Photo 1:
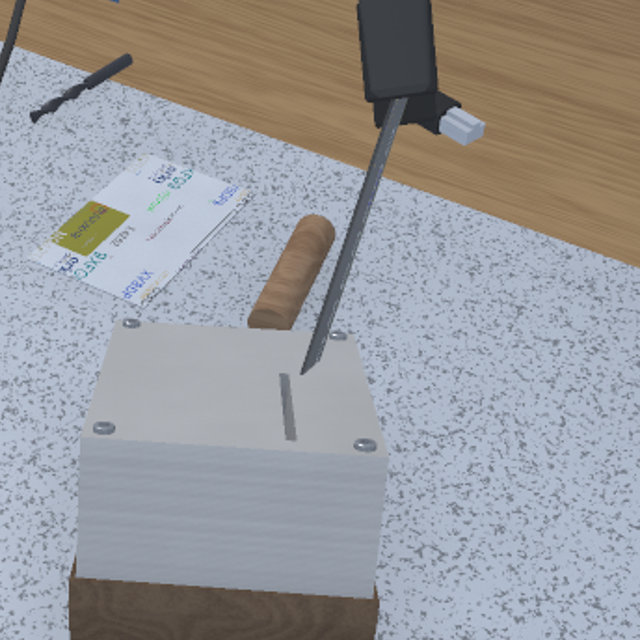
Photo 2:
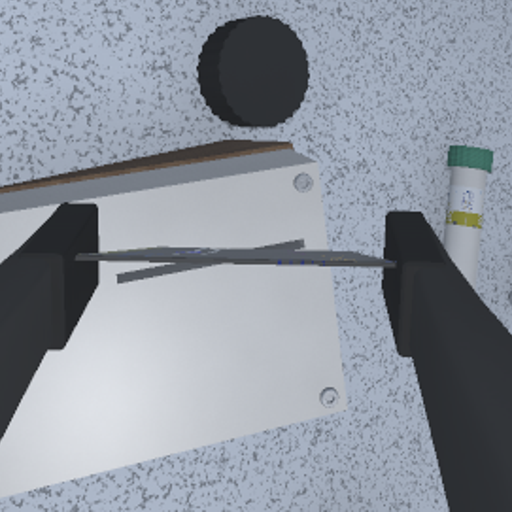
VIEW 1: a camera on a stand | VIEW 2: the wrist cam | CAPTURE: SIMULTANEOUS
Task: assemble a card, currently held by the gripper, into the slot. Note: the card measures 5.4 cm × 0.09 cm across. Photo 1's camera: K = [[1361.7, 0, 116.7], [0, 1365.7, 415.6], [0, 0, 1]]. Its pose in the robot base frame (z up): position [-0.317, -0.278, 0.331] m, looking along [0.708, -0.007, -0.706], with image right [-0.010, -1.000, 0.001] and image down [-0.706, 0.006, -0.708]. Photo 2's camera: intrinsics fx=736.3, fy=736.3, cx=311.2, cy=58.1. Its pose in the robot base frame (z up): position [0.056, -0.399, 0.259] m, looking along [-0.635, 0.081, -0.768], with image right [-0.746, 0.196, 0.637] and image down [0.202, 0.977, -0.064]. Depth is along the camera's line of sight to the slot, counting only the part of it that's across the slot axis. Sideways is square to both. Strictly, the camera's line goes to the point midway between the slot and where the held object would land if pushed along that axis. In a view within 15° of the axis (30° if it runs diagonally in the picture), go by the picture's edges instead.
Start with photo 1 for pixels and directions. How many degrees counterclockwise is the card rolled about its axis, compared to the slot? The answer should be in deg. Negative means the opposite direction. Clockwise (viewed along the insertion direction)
-10

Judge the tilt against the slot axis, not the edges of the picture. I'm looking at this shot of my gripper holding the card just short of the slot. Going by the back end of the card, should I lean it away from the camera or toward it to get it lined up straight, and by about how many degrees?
Toward the camera, 12°

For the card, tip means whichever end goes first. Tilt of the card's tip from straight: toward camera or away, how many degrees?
Toward, 12°

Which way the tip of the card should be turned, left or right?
It should be turned to the right.

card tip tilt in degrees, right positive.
-13

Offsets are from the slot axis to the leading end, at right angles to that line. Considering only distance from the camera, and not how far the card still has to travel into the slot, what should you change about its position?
Move it farther from the camera
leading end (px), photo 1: (310,367)
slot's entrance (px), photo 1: (287,404)
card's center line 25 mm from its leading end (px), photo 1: (340,276)
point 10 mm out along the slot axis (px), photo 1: (290,370)
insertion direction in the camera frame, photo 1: [-0.04, 0.94, 0.34]
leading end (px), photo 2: (255,250)
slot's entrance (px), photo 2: (213,260)
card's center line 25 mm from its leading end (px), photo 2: (251,252)
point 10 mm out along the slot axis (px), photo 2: (218,269)
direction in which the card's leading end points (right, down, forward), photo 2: [-0.04, 0.23, 0.97]
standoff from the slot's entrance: 14.5 mm
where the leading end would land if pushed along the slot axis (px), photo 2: (246,239)
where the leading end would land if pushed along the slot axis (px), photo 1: (305,418)

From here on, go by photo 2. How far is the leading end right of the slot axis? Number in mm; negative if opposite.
11.4
